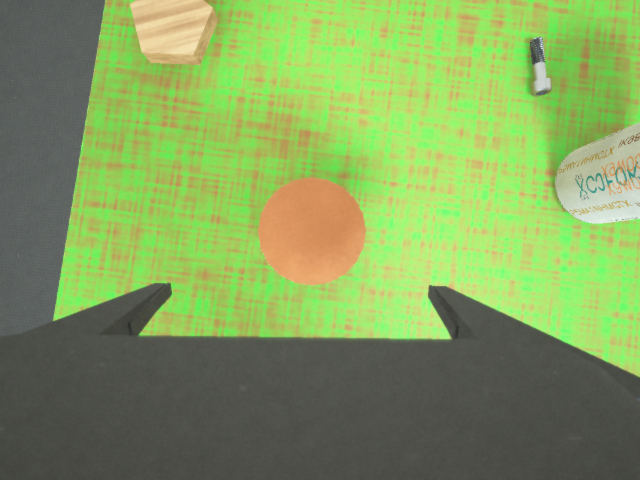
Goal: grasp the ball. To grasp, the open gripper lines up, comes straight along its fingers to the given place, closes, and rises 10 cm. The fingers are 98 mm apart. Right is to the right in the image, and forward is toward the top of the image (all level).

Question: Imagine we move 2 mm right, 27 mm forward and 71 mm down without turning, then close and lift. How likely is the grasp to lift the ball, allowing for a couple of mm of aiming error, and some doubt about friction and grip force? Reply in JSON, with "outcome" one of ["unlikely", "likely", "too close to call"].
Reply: {"outcome": "too close to call"}
